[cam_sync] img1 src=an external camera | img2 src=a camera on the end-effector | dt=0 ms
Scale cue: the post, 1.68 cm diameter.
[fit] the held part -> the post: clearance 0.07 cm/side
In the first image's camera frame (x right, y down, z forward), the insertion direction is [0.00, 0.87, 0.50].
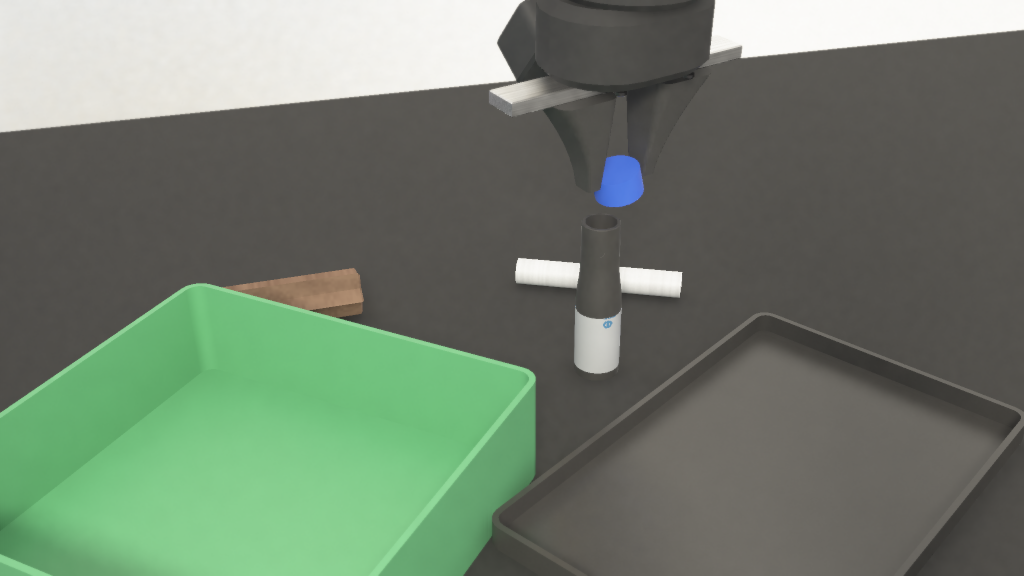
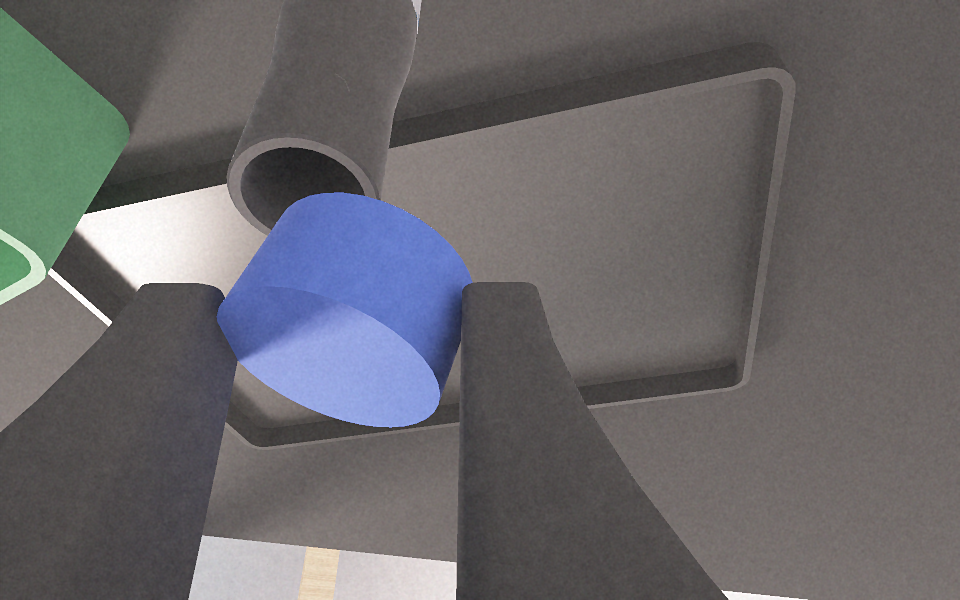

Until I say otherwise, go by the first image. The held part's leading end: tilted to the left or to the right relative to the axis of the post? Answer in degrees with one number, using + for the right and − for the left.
11.0
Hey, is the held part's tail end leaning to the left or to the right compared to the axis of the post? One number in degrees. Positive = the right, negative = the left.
-11.0
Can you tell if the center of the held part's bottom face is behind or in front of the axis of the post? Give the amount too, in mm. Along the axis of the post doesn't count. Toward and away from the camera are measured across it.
Behind, 6 mm
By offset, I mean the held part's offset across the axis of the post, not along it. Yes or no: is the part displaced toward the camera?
No
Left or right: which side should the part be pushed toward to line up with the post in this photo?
left
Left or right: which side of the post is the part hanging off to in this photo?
right
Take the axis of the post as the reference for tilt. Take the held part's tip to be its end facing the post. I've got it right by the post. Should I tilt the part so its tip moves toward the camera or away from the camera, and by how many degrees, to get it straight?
Tip toward the camera, 10.8°
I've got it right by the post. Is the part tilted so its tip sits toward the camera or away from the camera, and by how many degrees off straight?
Tip away from the camera, 10.8°
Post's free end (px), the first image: [601, 221]
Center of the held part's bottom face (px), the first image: [619, 192]
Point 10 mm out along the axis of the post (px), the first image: [602, 200]
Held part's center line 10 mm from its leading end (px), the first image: [615, 173]
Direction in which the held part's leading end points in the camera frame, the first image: [0.21, 0.75, 0.62]
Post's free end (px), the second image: [304, 198]
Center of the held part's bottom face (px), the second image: [375, 272]
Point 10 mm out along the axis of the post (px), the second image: [286, 262]
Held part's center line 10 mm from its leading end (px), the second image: [335, 351]
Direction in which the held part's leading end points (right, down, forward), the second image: [0.26, -0.75, 0.61]
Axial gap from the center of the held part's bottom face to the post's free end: 11 mm
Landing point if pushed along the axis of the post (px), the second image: [385, 199]
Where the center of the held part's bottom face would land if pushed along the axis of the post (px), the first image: [618, 216]
